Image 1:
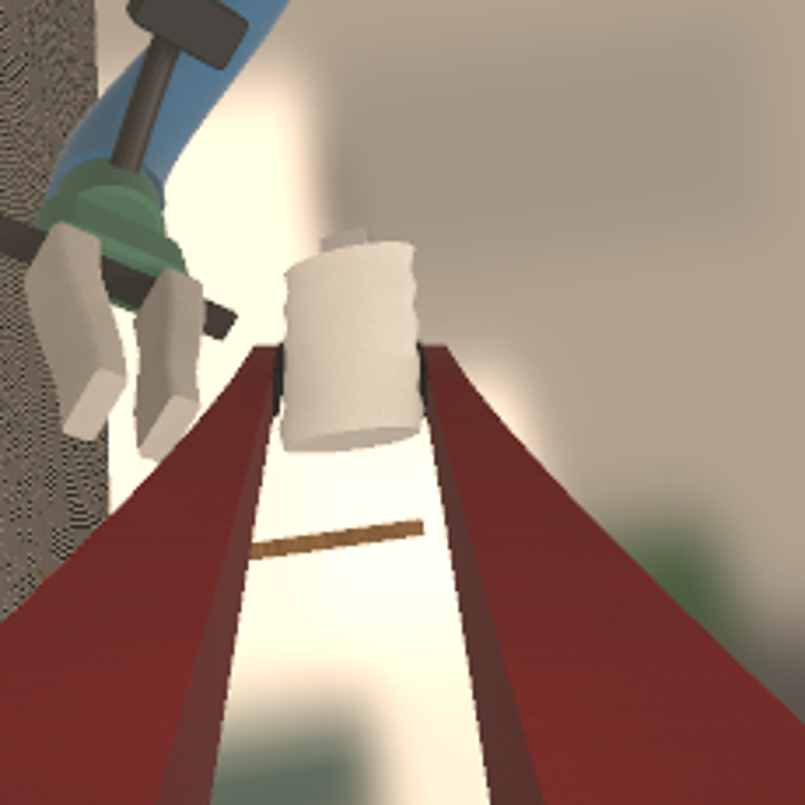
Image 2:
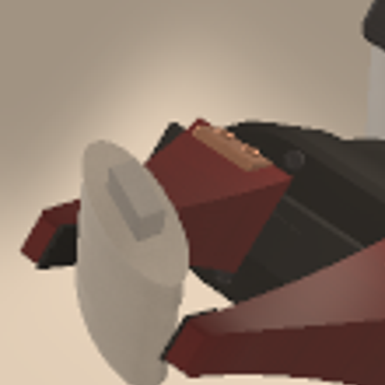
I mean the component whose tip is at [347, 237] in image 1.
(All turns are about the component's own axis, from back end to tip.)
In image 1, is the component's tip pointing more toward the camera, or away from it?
away
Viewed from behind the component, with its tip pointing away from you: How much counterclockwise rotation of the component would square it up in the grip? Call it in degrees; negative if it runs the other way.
-25
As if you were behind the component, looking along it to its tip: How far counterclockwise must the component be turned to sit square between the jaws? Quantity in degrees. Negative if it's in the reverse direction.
-25
